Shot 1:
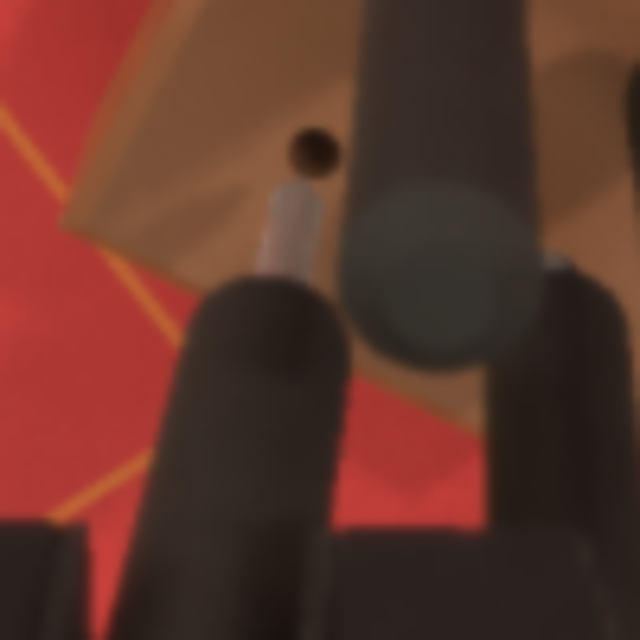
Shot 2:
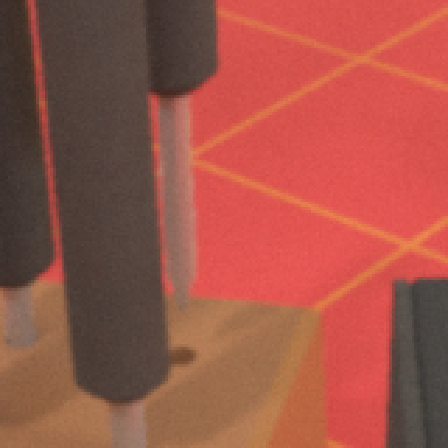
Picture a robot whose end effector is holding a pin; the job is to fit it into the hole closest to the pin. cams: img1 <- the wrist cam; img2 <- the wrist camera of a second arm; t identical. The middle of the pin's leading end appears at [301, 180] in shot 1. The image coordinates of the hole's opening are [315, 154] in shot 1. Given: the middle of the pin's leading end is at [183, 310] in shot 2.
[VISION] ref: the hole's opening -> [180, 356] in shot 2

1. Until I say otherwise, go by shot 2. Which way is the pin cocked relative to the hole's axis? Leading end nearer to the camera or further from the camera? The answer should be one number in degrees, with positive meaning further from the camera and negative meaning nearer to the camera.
1
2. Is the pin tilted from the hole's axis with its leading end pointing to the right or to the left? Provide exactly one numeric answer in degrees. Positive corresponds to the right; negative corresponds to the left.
-1
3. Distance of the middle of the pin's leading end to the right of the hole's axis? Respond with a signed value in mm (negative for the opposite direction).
0.6
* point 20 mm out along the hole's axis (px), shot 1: [298, 280]
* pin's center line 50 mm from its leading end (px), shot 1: [226, 561]
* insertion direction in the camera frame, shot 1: [0.00, -0.44, 0.90]
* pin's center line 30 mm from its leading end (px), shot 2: [169, 31]
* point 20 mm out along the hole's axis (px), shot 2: [167, 179]
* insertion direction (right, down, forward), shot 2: [0.02, 0.86, 0.51]
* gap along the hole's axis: 5.5 mm
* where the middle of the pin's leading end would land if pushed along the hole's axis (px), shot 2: [186, 357]
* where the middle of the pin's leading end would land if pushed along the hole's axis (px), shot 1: [306, 148]
